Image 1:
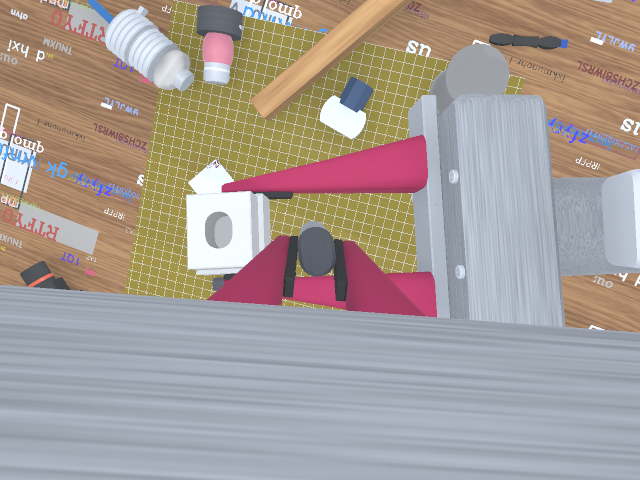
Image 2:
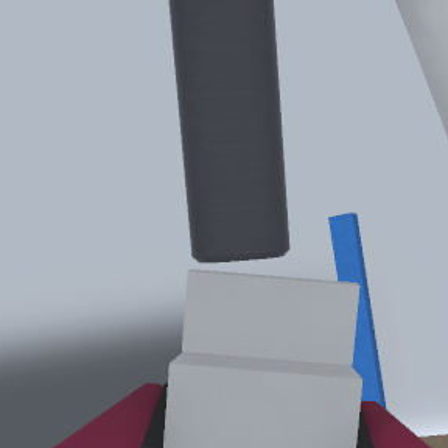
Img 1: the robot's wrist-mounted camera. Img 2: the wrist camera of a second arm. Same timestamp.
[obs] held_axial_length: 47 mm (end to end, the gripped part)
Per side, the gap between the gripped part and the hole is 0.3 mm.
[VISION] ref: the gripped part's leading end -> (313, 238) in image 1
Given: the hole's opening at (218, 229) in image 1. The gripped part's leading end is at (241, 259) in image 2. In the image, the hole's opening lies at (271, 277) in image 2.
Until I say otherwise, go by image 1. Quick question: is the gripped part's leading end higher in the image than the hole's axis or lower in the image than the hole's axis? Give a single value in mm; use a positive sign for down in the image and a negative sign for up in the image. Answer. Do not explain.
3
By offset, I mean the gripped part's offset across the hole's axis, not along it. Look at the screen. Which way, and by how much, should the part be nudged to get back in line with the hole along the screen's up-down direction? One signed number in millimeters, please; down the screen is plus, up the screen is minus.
-3 mm
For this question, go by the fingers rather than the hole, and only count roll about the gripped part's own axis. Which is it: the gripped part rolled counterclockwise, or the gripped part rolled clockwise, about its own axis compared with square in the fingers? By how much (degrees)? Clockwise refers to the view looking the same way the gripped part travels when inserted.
Counterclockwise, 11.4°
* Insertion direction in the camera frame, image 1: [0.08, 0.09, 0.99]
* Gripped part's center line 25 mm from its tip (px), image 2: (223, 31)
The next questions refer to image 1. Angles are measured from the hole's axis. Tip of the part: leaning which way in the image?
Left
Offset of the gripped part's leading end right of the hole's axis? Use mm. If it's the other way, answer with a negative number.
31
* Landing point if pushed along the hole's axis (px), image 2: (240, 267)
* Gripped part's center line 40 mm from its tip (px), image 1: (316, 249)
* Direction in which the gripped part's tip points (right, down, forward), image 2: [0.08, 0.98, 0.20]
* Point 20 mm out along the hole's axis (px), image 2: (282, 147)
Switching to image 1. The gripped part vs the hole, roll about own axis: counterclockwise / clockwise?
Counterclockwise
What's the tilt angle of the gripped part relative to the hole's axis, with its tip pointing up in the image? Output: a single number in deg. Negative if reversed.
8.8
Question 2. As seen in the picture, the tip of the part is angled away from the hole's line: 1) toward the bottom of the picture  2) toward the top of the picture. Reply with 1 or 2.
2
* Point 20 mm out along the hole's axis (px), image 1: (199, 222)
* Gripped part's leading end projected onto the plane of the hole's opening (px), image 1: (314, 238)
